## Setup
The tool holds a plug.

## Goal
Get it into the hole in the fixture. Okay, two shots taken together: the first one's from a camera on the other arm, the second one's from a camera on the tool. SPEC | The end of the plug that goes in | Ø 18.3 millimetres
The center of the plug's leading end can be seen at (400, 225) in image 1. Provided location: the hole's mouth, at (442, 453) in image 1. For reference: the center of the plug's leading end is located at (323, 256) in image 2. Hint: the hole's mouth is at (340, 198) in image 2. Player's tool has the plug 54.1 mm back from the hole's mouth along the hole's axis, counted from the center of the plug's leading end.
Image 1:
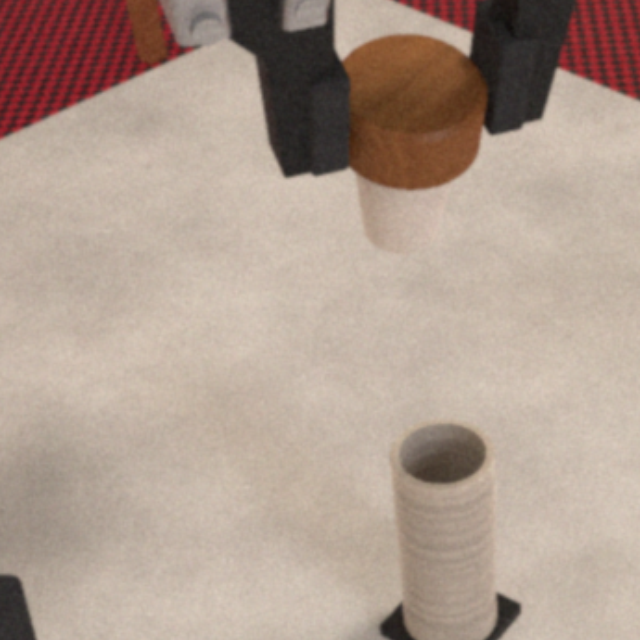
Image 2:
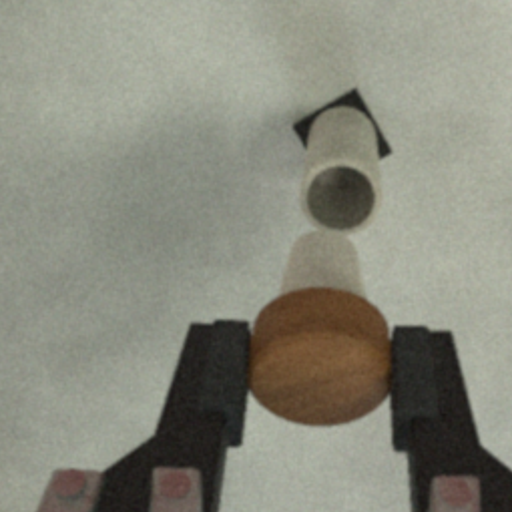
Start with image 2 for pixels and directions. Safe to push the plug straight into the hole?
Not yet. Swing the plug's rear end 16° closer to the camera, pivoting on its tip. Shift the plug 3.4 mm right and 7.9 mm farther from the camera. Then slide it straight in.
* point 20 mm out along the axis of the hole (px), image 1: (438, 382)
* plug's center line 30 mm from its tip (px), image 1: (409, 102)
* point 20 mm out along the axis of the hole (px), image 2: (340, 227)
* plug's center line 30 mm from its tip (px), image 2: (320, 367)
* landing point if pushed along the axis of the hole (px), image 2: (329, 171)
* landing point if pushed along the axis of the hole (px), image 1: (414, 434)
